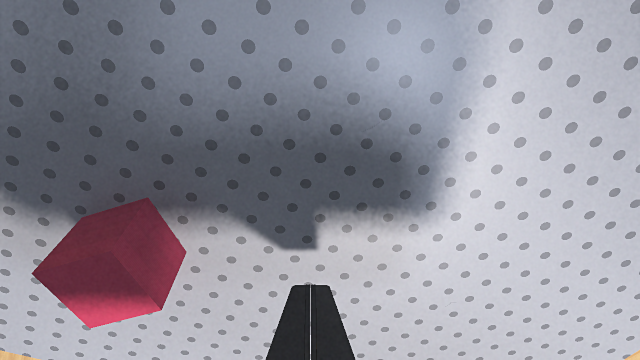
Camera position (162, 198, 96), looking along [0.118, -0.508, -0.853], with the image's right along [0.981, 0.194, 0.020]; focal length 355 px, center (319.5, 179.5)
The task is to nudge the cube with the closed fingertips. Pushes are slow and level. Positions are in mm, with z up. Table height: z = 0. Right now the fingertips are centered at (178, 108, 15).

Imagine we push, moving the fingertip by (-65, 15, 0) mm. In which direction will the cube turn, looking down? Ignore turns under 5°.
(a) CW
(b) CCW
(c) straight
b
